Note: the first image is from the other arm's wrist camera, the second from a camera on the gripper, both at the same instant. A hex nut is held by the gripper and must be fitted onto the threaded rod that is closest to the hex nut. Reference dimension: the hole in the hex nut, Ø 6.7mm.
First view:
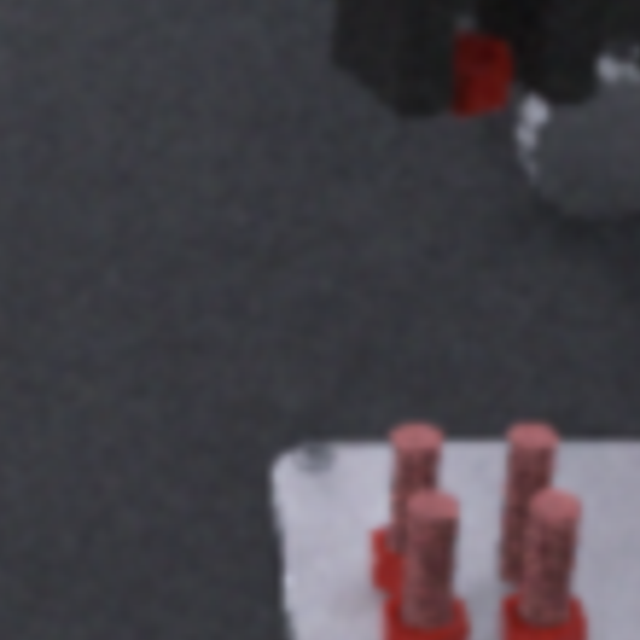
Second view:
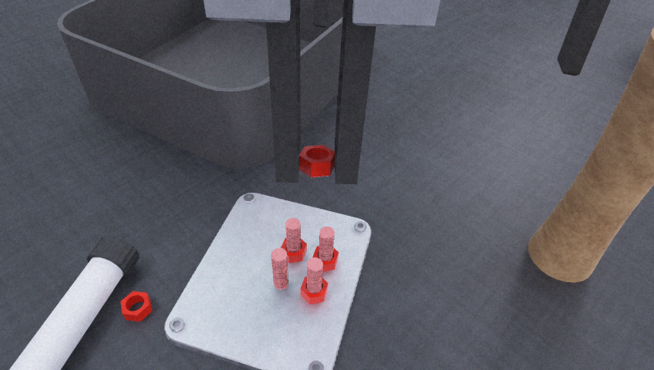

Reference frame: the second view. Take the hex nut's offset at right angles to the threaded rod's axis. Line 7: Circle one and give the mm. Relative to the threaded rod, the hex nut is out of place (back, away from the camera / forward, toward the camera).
Back, away from the camera, 4.0 mm
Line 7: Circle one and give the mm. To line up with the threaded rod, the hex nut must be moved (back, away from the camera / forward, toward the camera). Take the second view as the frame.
Forward, toward the camera, 4.0 mm
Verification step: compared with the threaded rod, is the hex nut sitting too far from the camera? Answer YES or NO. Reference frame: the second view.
YES
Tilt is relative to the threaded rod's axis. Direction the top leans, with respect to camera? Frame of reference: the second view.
Away from the camera.
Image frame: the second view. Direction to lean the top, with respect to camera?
Toward the camera.
